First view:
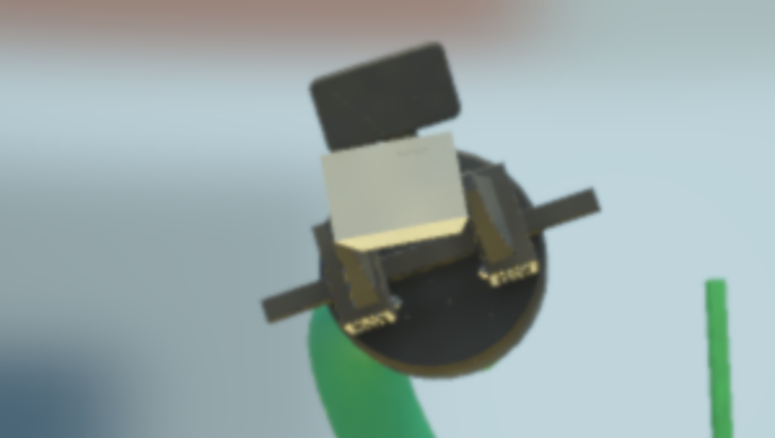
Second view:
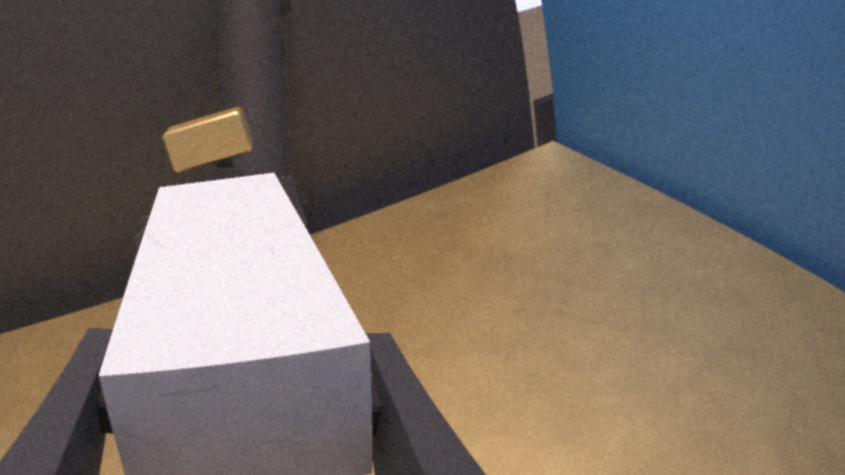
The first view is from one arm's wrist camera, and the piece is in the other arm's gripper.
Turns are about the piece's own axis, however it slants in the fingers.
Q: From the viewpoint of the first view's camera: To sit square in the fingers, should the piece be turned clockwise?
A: No
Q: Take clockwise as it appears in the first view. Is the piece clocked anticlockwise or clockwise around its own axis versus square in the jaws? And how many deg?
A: Clockwise, 8.1°
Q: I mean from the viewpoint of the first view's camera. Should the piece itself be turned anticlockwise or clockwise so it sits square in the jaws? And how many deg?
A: Anticlockwise, 8.1°
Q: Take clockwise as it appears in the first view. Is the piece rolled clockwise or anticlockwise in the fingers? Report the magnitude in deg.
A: Clockwise, 8.1°
